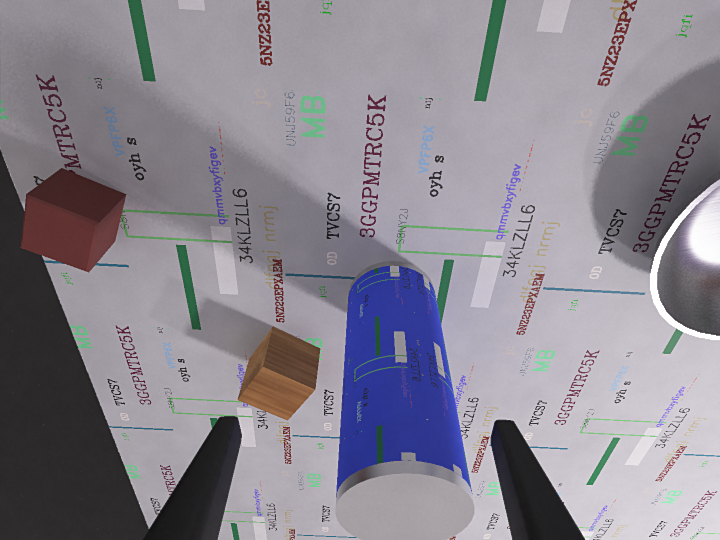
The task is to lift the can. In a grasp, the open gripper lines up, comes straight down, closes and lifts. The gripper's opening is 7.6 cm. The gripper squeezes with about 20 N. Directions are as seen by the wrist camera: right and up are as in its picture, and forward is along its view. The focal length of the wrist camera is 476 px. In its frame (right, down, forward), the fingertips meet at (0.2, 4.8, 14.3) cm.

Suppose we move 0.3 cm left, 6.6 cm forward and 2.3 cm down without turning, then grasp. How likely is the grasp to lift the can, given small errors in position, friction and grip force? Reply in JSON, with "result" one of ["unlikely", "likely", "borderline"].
{"result": "unlikely"}

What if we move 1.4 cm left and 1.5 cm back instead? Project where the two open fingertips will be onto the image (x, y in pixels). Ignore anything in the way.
(173, 445) and (454, 449)

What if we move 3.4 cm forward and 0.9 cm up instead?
(262, 372) and (467, 374)

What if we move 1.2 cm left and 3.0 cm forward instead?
(228, 399) and (436, 401)

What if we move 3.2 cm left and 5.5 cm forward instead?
(196, 383) and (378, 385)

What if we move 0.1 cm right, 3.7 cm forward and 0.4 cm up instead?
(265, 384) and (466, 386)

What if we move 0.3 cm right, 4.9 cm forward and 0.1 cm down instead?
(276, 390) and (465, 392)

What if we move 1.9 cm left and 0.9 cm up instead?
(177, 397) and (429, 400)
